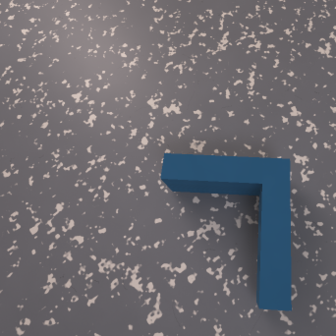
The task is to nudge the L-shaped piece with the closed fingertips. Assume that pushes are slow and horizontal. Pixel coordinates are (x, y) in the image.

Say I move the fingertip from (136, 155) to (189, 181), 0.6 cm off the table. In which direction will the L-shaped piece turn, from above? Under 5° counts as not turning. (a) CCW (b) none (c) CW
b
